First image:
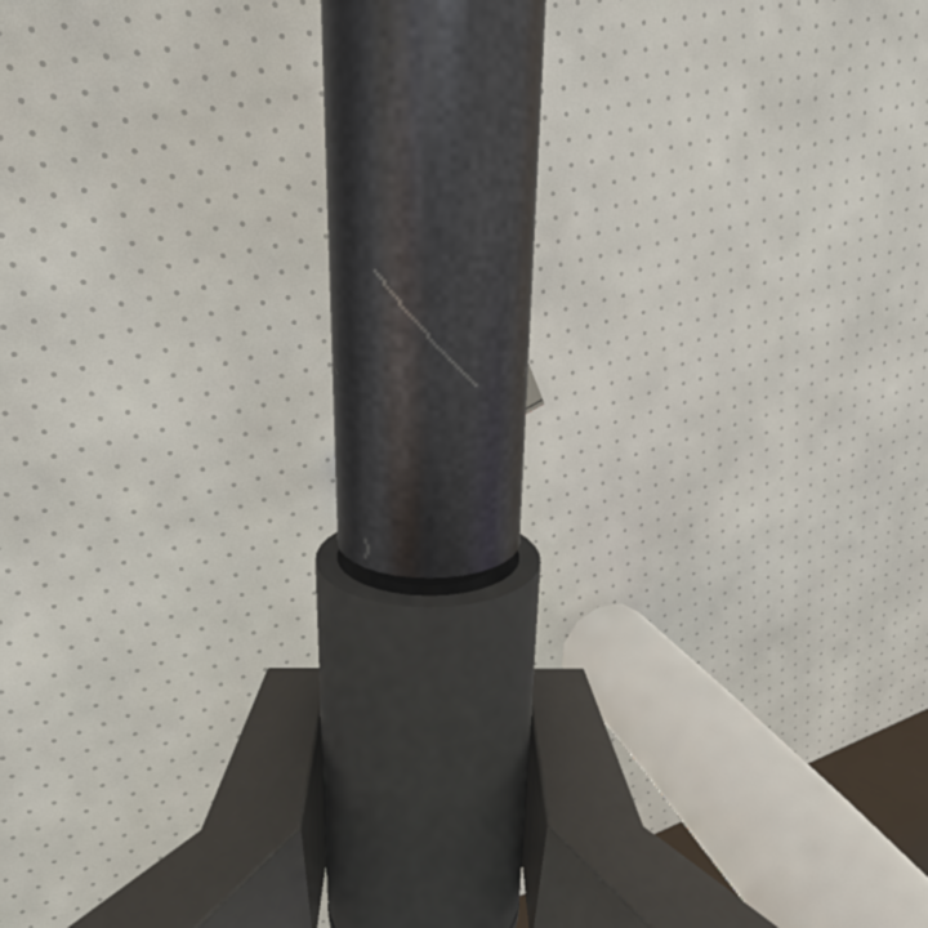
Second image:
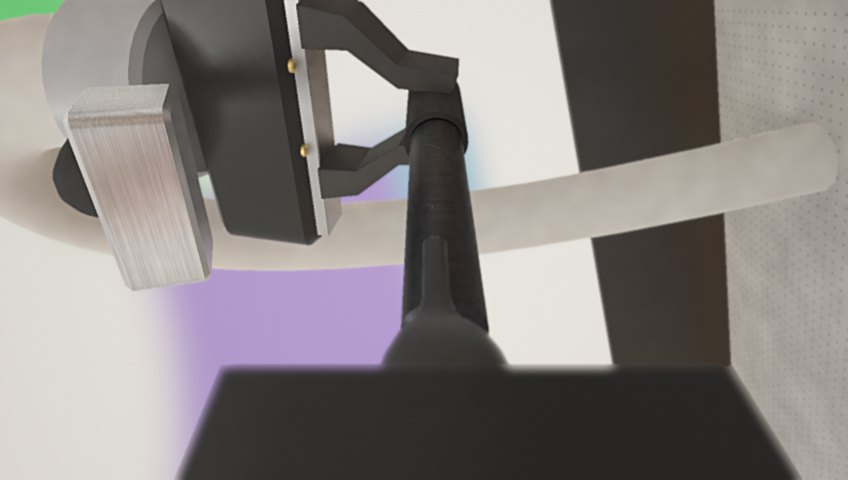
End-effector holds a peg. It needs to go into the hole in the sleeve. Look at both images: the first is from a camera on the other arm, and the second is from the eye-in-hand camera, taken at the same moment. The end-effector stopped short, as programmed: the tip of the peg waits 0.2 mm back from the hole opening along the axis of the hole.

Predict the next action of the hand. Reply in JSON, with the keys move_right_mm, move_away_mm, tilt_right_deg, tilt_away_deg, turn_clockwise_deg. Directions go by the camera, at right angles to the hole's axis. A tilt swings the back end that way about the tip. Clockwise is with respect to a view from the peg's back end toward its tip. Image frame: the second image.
{"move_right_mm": 0.1, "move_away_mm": 0.0, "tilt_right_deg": 0, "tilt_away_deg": 0, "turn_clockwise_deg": 0}
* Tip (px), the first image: (429, 551)
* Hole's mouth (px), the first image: (428, 553)
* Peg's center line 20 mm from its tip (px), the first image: (430, 350)
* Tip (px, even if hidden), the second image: (436, 142)
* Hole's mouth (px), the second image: (436, 142)
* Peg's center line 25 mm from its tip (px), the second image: (437, 178)
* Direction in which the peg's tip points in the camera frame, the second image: [0.00, -0.59, 0.81]
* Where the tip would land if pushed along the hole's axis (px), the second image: (436, 142)
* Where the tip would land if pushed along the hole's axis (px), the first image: (429, 553)
